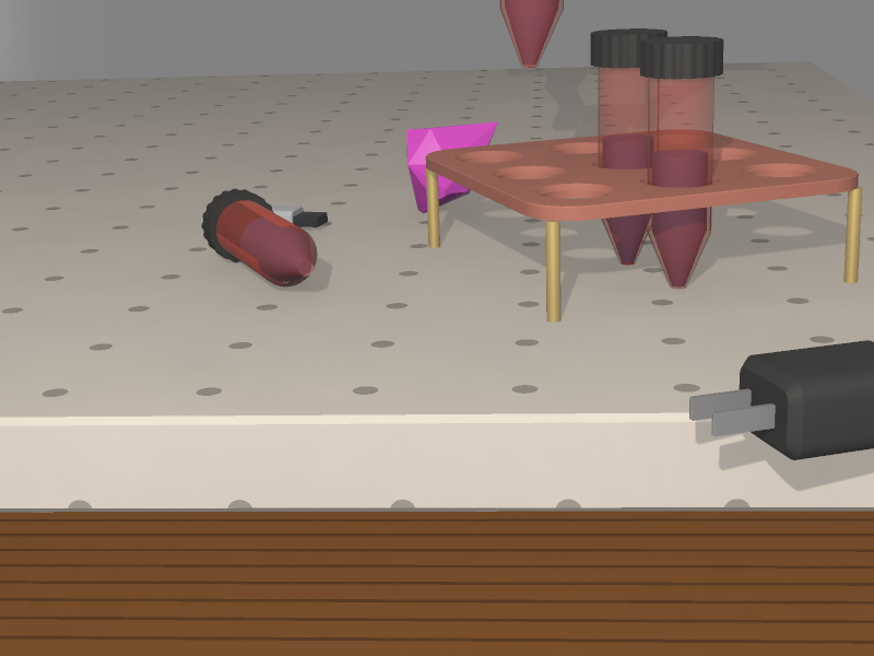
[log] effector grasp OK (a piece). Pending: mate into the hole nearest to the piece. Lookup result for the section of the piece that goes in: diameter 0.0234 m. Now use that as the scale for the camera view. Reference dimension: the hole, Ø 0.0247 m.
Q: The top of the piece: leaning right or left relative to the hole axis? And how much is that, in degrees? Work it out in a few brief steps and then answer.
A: Bottom at (529, 66)
20 mm back along its center line: (531, 11)
If it were straight, that would be at (528, 11)
The difference has a component of 2.9 px right
At about 2.73 px/mm, that's 2.9 / 2.73 = 1.1 mm
Its top leans asin(1.1 / 20) = 3° that way, so its bottom points left
=> 3° right
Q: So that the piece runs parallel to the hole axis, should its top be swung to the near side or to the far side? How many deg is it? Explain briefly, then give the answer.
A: If it were straight, the piece would be seen about 84° from end-on
It's seen about 85° from end-on
Its top leans 85 - 84 = 1° to the far side, so its bottom points to the near side
=> 1° to the near side
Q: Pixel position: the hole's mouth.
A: (529, 172)
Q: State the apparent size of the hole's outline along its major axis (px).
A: 65
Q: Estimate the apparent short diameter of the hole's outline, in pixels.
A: 11
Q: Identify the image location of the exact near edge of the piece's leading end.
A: (529, 67)
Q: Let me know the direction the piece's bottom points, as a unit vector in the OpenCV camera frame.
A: [-0.02, 0.97, 0.26]
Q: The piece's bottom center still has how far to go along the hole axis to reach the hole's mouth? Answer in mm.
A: 40.5 mm
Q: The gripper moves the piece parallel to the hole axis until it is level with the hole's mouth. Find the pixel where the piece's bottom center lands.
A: (531, 174)
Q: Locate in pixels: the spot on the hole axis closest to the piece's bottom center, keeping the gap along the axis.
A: (527, 65)
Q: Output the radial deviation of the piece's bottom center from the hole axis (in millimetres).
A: 4.9
